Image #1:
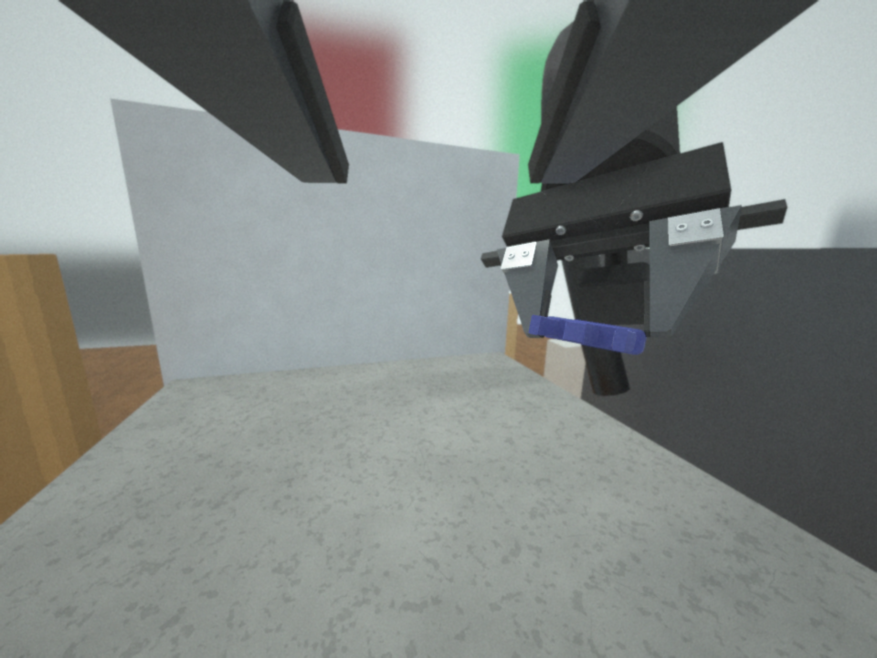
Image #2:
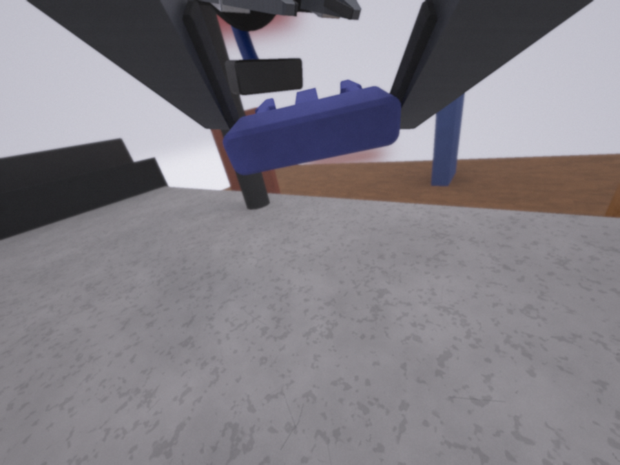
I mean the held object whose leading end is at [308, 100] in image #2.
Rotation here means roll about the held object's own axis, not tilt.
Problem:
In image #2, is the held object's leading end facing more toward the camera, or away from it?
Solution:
Away
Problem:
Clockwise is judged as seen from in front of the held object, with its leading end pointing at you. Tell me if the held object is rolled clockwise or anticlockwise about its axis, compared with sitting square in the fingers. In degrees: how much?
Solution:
12 deg clockwise
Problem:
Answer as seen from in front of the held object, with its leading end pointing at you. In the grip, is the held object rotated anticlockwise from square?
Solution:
No
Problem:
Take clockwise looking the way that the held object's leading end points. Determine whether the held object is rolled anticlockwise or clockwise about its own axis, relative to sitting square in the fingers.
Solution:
Anticlockwise
